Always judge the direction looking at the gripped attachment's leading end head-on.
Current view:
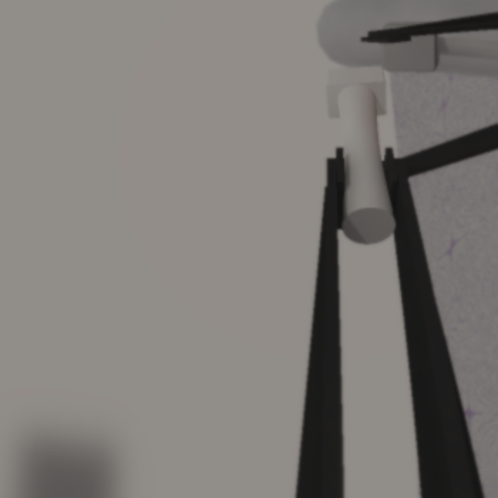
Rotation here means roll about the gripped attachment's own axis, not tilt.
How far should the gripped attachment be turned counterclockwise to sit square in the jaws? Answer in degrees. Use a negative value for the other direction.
4
